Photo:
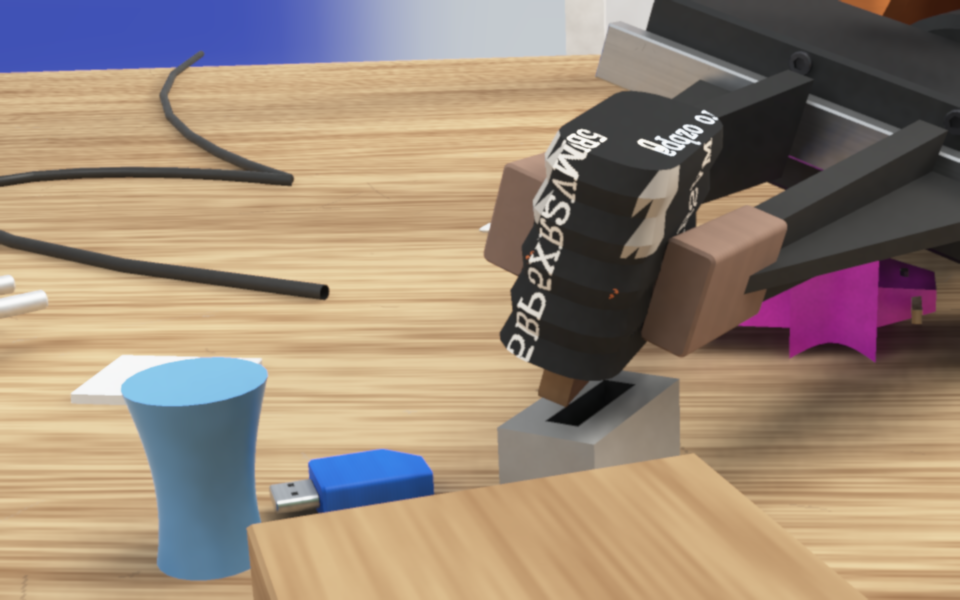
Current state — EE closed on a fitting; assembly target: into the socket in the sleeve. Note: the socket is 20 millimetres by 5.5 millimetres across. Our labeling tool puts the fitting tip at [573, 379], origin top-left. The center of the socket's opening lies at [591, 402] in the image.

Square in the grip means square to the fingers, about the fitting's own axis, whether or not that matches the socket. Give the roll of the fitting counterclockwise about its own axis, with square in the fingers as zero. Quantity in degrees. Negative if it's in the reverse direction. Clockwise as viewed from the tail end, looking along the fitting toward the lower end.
12
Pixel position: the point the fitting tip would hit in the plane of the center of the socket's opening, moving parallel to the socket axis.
[573, 399]
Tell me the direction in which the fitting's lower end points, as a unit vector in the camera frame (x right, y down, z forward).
[-0.22, 0.88, 0.42]
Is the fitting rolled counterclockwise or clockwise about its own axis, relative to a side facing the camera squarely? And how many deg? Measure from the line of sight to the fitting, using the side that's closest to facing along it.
Clockwise, 13°
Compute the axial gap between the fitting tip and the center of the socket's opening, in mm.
3.4 mm
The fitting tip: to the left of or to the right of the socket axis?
Left
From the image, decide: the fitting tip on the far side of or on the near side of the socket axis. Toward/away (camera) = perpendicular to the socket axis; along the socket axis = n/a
Far side
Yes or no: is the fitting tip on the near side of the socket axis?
No
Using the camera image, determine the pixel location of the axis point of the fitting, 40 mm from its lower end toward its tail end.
[642, 136]
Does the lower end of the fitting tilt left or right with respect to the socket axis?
Left
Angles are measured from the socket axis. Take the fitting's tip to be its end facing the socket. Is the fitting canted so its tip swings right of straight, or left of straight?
Left
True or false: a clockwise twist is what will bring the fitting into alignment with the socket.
True
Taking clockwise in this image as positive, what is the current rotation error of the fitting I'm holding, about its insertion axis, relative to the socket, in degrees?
-8°
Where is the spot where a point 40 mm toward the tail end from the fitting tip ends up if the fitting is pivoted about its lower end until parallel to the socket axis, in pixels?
[566, 118]
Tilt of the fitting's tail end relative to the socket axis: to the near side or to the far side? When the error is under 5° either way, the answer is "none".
Near side
